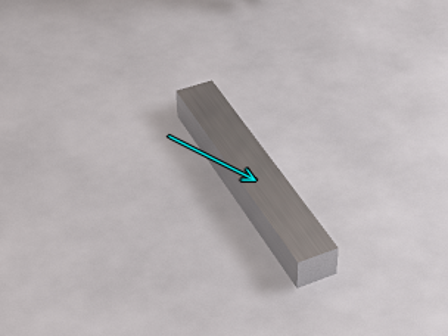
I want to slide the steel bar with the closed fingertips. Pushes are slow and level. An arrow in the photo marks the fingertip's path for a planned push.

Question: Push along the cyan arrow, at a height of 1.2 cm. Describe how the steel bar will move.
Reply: It slides, and turns clockwise by about 15° (seen from above).
